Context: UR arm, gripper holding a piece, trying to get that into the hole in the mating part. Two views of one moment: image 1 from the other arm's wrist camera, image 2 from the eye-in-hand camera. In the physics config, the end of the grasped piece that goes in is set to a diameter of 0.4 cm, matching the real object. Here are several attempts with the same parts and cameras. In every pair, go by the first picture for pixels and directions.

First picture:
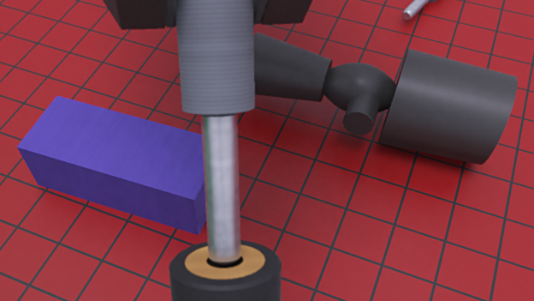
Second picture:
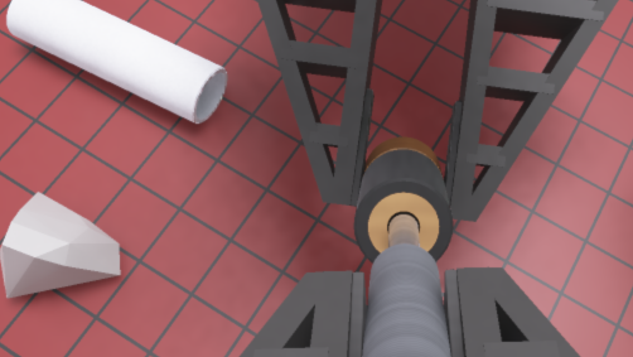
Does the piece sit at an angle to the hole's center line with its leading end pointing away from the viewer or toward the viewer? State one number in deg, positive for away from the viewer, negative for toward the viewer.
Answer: 0
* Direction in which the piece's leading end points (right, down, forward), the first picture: [0.03, 0.92, 0.40]

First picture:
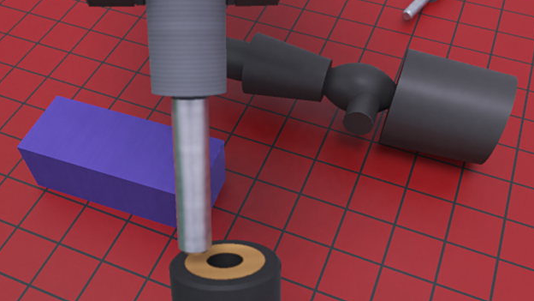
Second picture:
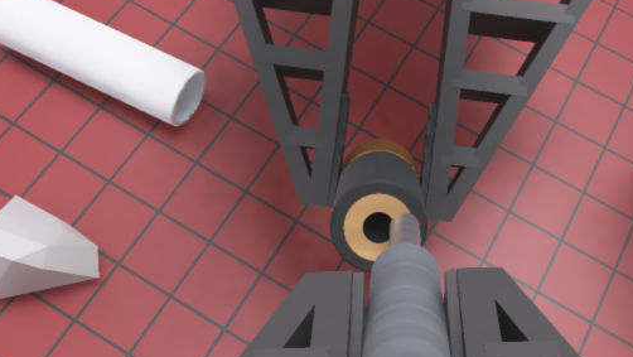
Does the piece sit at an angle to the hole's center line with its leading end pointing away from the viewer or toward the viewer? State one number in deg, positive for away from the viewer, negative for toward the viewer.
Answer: -1
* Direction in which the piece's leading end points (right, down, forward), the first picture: [0.01, 0.92, 0.39]
